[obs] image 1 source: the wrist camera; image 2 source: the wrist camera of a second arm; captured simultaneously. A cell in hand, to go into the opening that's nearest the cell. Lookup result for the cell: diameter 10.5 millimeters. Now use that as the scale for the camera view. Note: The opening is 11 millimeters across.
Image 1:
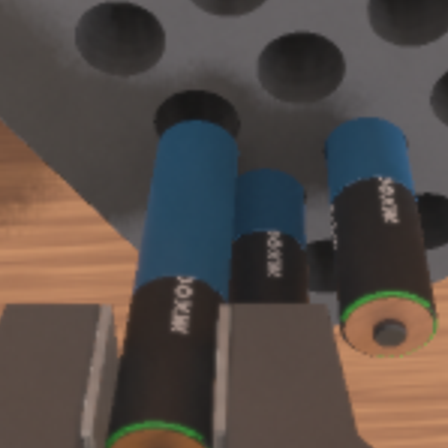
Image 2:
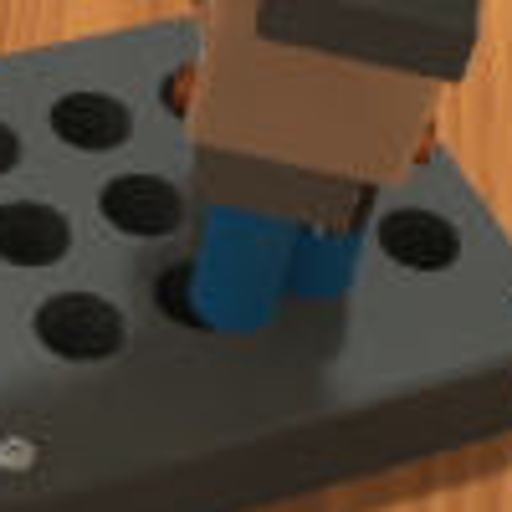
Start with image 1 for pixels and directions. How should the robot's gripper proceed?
Move the cell 4.1 mm closer to the camera. Then push it straight in.
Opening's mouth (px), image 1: (197, 124)
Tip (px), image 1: (198, 150)
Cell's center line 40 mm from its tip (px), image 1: (164, 422)
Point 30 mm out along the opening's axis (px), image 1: (180, 309)
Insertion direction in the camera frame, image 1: [0.00, -0.55, 0.83]
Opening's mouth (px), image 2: (198, 295)
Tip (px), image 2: (232, 300)
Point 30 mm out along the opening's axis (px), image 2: (238, 116)
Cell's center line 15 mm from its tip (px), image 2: (252, 217)
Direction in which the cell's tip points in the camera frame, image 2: [0.00, 0.56, 0.83]
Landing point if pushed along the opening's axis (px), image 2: (231, 302)
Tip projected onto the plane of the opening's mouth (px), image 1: (198, 148)
